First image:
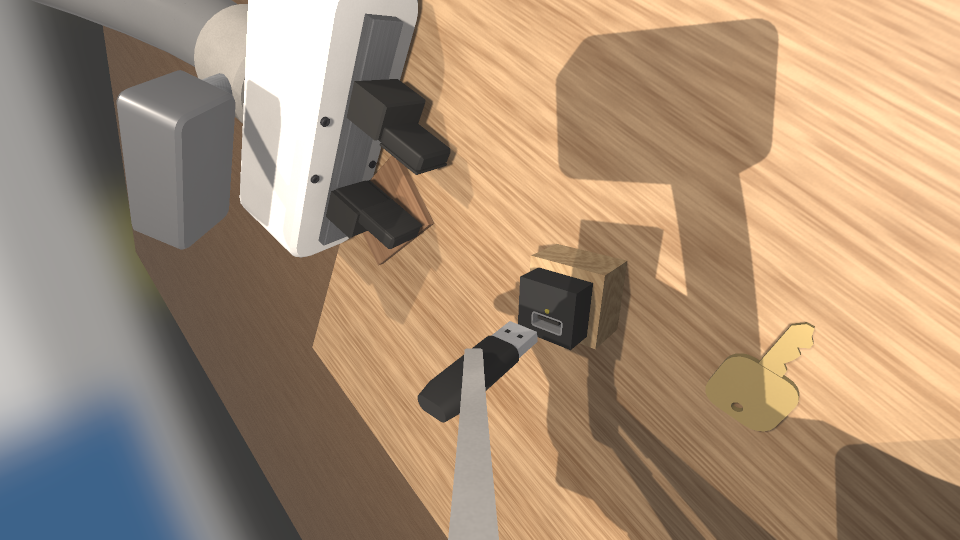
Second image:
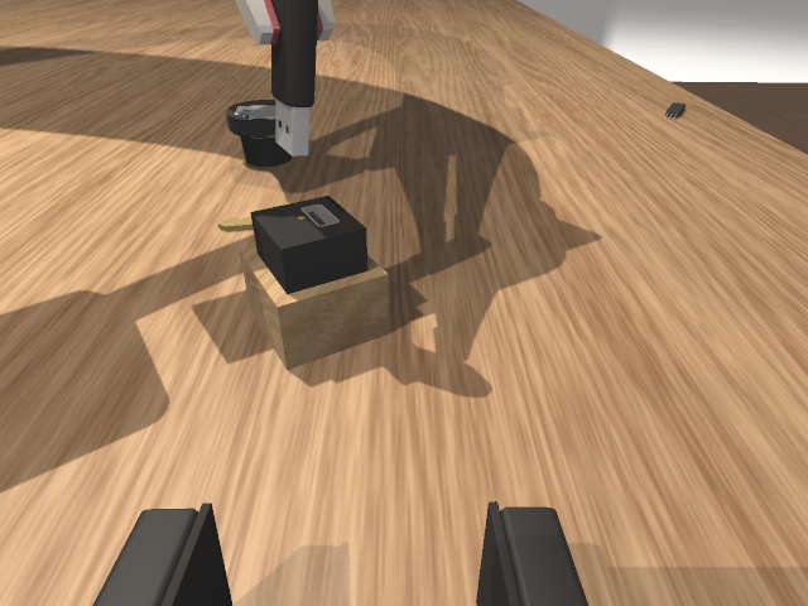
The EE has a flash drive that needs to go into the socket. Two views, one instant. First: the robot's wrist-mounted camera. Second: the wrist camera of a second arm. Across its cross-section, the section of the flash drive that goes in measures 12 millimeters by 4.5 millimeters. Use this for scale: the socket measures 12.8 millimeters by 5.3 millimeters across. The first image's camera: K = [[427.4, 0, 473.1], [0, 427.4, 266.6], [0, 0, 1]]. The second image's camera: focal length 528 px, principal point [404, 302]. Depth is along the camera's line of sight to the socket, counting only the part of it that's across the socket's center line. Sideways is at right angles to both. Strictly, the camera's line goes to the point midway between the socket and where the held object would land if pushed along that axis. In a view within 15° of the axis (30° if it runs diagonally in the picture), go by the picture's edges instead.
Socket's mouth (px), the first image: [546, 323]
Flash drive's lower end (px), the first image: [523, 331]
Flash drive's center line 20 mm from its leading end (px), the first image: [488, 360]
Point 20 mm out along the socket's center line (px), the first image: [517, 343]
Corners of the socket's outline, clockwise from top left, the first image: [533, 312], [561, 322], [560, 334], [532, 324]
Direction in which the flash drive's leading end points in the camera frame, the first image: [0.66, -0.39, 0.65]
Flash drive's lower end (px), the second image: [291, 149]
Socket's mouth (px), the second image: [320, 215]
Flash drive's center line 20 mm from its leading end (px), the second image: [293, 65]
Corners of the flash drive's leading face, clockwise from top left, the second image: [275, 142], [291, 142], [308, 156], [291, 156]
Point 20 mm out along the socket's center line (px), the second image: [313, 144]
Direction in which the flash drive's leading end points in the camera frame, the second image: [-0.13, 0.85, 0.52]
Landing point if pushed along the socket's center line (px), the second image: [299, 216]
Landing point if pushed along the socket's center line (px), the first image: [551, 312]

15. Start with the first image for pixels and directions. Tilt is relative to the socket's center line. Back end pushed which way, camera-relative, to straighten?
Toward the camera.

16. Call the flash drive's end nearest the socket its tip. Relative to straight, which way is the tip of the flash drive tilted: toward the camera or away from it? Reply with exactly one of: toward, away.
toward

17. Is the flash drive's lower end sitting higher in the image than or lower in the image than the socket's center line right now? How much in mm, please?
Higher, 2 mm

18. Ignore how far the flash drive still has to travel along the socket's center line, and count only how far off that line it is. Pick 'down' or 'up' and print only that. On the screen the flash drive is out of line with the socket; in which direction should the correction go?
down

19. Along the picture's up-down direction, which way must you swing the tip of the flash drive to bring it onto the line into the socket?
Downward

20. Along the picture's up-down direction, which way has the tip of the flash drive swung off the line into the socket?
Upward

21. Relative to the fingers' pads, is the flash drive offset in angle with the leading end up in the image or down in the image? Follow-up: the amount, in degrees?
Up, 7 degrees

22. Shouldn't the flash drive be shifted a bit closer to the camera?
No

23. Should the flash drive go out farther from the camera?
Yes

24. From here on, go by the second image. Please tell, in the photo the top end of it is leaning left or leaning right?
right

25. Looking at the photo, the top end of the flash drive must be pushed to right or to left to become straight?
left

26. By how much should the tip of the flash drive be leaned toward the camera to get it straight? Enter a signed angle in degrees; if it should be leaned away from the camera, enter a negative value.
-2°

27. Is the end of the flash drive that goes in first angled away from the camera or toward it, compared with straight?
toward
